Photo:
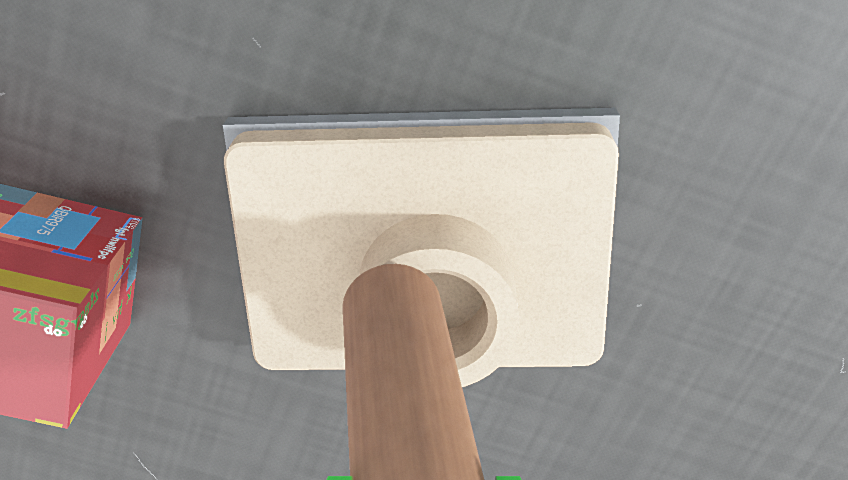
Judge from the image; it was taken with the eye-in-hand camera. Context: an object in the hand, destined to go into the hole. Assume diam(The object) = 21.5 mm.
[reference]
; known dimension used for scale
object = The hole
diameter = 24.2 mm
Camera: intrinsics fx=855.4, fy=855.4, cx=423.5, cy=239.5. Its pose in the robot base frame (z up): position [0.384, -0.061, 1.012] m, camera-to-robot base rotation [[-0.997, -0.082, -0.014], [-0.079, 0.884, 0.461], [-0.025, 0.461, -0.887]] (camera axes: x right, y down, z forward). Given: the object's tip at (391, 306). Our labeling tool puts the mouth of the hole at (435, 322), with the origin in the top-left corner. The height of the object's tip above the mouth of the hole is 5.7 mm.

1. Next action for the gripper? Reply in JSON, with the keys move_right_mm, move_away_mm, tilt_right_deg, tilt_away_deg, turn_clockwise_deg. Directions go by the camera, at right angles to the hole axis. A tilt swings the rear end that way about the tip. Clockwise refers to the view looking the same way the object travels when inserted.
{"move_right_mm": 10.0, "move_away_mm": 7.1, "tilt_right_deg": -8, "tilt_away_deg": 1, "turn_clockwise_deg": 0}

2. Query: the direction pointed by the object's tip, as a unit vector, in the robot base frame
[0.13, 0.01, -0.99]

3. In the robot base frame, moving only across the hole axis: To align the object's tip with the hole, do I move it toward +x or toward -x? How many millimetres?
-x, 10.1 mm

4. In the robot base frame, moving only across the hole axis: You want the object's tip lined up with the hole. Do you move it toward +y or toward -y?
+y

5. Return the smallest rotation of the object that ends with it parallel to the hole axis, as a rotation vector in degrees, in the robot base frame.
[-1, 8, 0]
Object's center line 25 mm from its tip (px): (401, 374)
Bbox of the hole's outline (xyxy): [382, 277, 488, 366]
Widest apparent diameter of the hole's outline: 106 px
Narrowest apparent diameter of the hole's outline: 89 px
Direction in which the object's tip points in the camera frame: [-0.11, -0.46, 0.88]
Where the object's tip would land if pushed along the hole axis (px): (393, 293)
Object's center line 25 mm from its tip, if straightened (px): (384, 375)
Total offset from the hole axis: 12.2 mm
